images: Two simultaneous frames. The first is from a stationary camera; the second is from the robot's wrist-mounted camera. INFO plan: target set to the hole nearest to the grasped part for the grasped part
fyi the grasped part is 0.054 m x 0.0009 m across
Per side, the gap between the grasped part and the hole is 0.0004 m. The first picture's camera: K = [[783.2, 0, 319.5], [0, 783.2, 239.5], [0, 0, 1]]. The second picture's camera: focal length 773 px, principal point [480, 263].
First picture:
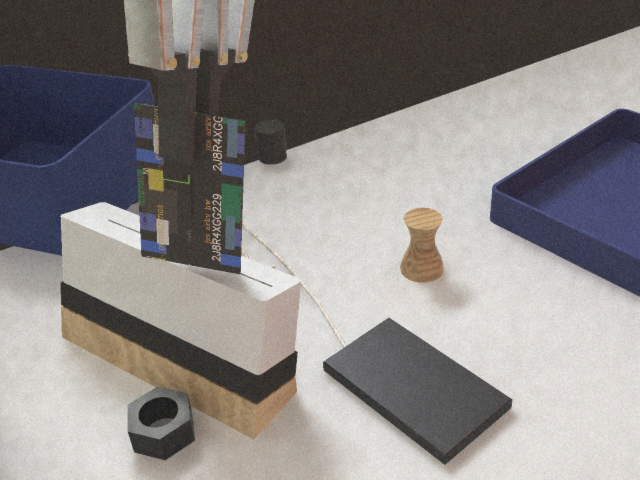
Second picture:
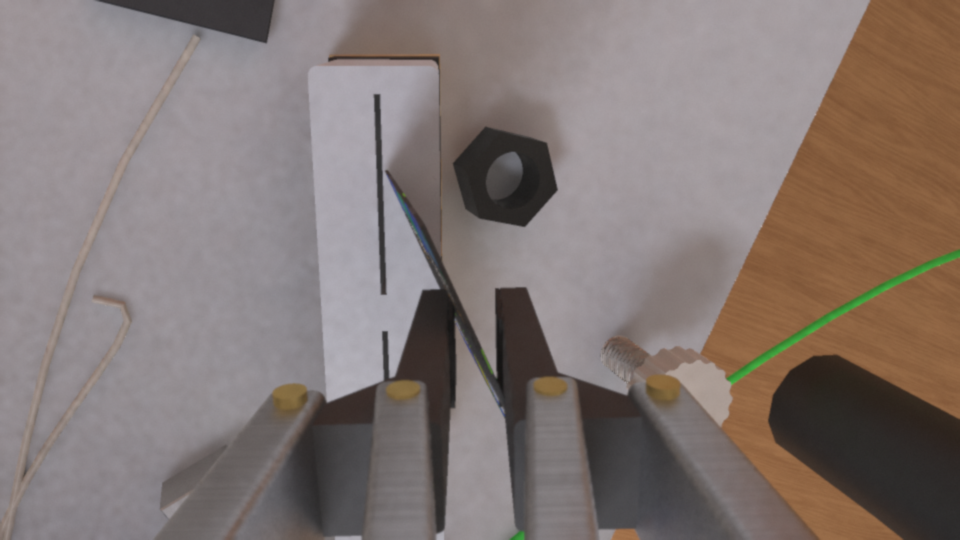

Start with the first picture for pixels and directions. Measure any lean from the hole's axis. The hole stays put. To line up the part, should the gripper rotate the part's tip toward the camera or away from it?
Rotate the tip 8.2° toward the camera.
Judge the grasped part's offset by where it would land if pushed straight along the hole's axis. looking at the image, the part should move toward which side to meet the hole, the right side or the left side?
the right side
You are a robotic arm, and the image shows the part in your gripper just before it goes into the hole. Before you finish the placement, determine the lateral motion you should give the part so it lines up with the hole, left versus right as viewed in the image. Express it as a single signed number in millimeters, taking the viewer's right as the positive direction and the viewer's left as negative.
+21.0 mm
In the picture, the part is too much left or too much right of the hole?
Too much left
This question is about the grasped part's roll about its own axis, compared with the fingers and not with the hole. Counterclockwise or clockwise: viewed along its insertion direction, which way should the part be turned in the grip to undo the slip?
It should be turned clockwise in the grip.
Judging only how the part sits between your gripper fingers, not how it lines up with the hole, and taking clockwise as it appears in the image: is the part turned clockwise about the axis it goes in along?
No
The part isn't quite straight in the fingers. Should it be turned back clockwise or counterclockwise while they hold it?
It should be turned back clockwise, 22.4 degrees.
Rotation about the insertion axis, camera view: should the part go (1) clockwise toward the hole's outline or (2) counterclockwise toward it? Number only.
1
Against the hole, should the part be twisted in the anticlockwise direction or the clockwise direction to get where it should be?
clockwise
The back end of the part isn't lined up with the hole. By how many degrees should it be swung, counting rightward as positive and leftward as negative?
+1.7°
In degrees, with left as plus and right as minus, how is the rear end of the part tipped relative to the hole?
+1.7°
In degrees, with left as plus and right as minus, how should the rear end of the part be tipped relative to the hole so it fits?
-1.7°
